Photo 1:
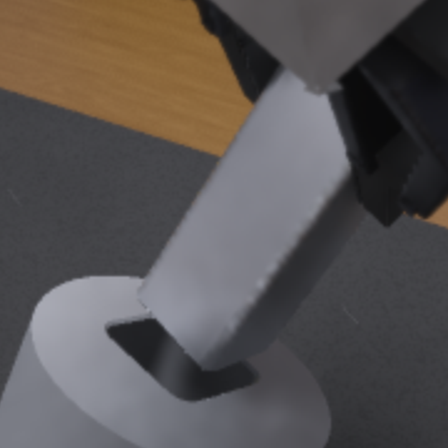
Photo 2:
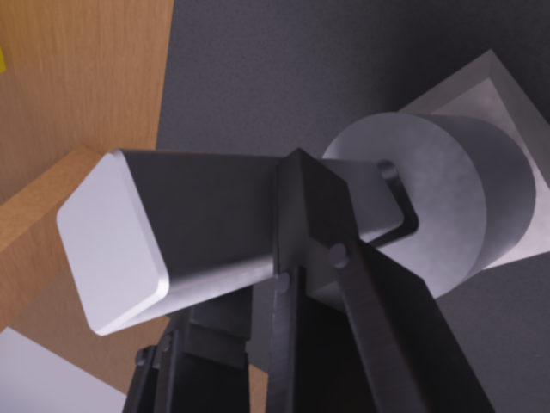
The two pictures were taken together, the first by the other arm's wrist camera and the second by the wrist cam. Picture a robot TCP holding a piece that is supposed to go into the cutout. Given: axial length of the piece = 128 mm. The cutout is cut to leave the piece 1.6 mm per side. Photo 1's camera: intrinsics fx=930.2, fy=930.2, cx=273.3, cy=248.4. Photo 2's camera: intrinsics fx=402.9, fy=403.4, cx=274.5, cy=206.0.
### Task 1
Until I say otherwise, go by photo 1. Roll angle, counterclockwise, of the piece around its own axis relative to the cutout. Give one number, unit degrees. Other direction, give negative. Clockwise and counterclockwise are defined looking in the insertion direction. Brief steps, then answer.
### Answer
Across its tip, its midline runs from (168, 286) to (236, 360)
Matched to the cutout, that would run from (171, 286) to (234, 361)
So it's rolled about 4° counterclockwise
=> 4
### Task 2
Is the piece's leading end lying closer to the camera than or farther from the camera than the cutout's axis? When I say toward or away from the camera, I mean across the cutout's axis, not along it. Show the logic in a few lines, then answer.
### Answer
Photo 1: tip at (202, 322), cutout at (183, 352)
Photo 2: tip at (360, 205), cutout at (374, 207)
Let g be the gap along the axis, d the offset away from photo 1's camera, and s the offset to the right in photo 1
s ≈ 1.3 mm
In photo 1 it looks 9.8 mm out along the axis: 0.87 g + 0.49 d = 9.8
In photo 2 it looks -2.3 mm across the axis (down is positive): -0.73 d - 0.68 s = -2.3
Solving: g = 10.2 mm, d = 1.9 mm
=> farther
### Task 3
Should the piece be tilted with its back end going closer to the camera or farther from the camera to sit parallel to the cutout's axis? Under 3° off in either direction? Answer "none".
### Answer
farther
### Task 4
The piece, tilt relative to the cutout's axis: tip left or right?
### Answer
left
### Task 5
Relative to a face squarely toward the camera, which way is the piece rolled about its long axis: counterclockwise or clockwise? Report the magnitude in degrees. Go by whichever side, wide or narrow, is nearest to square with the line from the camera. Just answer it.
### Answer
23° clockwise
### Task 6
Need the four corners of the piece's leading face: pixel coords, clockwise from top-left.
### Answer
(134, 295), (200, 278), (266, 348), (204, 373)
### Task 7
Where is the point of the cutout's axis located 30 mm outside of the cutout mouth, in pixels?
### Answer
(223, 265)
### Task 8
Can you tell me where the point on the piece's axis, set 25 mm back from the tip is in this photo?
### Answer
(246, 259)
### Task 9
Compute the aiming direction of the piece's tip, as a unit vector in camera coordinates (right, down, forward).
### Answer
[-0.52, 0.73, 0.44]
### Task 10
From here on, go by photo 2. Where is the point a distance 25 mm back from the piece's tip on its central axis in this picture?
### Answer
(334, 210)
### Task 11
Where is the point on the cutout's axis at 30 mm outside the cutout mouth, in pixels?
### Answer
(335, 216)
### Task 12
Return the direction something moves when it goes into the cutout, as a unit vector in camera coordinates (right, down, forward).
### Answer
[0.72, -0.13, 0.68]
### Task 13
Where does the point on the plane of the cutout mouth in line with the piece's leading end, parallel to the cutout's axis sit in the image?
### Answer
(372, 203)
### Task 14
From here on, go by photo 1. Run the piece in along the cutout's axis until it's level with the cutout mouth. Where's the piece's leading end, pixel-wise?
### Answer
(189, 351)
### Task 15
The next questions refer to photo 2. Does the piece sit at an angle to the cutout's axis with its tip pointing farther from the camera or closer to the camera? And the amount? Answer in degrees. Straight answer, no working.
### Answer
10° farther
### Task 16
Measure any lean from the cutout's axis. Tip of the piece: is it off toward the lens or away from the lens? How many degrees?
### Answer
Away from the lens, 10°
